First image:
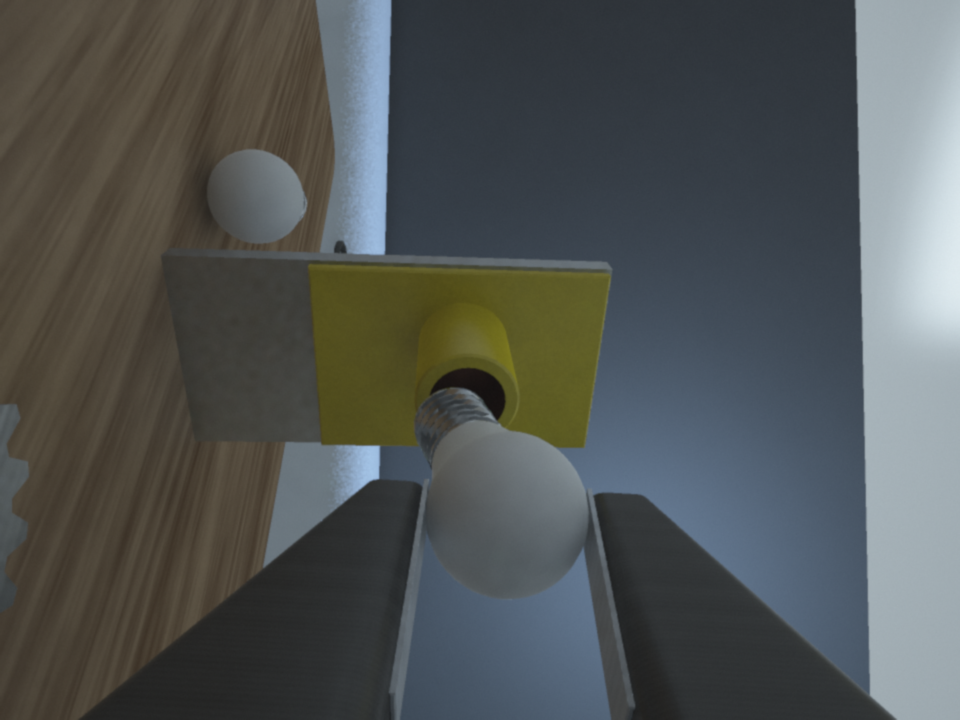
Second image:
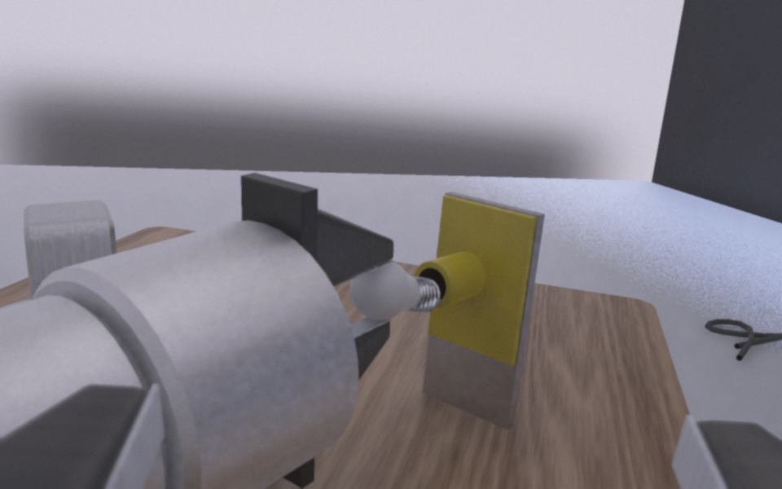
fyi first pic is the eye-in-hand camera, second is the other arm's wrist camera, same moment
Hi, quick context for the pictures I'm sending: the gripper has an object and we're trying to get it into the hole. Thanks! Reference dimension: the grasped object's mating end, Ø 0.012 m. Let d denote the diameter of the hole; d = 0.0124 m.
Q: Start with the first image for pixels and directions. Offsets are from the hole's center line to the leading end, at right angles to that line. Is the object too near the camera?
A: No
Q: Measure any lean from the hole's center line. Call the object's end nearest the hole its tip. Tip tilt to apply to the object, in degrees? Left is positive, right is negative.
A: -16°
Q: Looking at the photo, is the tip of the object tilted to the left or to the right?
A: To the left.
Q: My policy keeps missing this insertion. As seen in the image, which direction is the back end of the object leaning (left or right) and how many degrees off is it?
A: Right, 16 degrees
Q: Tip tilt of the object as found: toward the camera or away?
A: As found, the tip is tilted 4° away from the camera.
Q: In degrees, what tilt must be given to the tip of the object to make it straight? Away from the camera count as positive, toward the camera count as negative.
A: -4°
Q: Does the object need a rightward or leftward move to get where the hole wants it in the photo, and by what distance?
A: Rightward, 3.0 mm
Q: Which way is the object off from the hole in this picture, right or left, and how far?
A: Left, 3.0 mm
